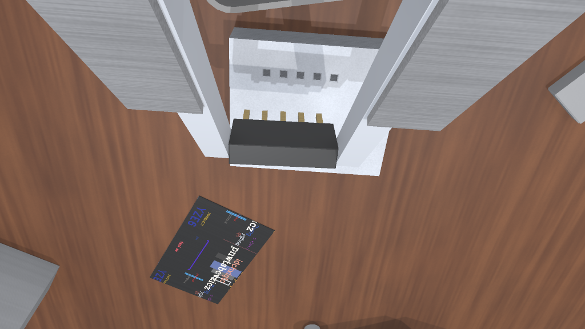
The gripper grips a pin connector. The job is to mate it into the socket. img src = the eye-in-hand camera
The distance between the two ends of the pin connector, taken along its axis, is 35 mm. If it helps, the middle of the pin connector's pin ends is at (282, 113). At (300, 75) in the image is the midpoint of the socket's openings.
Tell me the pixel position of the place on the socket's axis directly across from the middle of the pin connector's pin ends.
(300, 93)
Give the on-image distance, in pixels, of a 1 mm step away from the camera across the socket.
2.0
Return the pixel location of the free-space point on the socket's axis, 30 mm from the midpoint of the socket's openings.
(300, 102)
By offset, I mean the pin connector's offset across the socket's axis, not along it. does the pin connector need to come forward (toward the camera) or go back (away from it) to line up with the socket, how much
forward, 10.2 mm
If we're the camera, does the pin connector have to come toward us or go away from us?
toward us
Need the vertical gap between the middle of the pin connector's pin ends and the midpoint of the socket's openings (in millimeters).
20.8
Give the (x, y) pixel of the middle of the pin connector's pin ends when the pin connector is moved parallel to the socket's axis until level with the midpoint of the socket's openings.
(284, 94)
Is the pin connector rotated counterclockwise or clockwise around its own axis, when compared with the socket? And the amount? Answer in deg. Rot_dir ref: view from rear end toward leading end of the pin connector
0 deg
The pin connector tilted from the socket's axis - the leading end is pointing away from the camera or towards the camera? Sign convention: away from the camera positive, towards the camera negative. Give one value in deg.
-1
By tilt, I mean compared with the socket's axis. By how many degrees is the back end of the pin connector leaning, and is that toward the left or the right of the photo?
2°, toward the right.
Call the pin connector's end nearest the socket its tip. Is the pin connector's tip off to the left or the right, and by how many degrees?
The left, 2°
